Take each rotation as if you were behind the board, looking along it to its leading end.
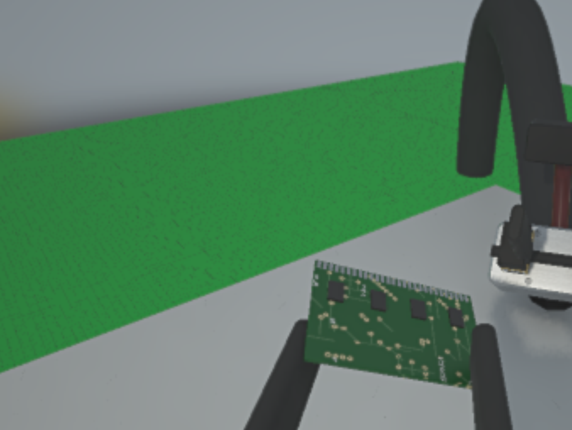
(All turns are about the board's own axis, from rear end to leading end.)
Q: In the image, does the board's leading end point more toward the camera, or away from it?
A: Away
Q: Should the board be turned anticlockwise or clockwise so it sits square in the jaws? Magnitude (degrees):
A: 21° anticlockwise
